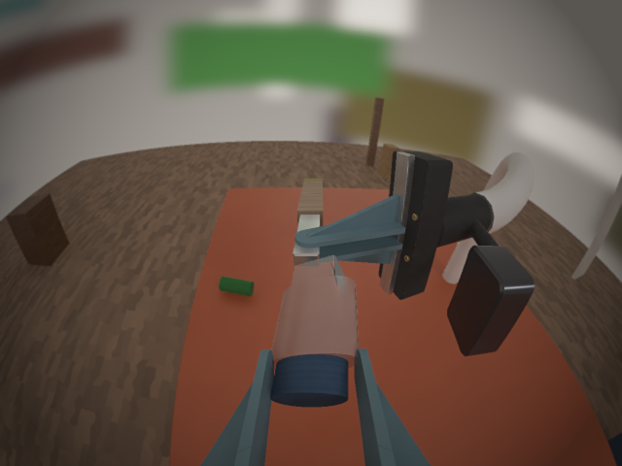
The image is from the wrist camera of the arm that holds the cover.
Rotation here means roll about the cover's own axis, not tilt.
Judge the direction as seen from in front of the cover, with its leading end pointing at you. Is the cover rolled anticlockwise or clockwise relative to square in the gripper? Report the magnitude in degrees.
Clockwise, 23°

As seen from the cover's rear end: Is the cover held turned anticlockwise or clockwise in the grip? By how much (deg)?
Anticlockwise, 23°
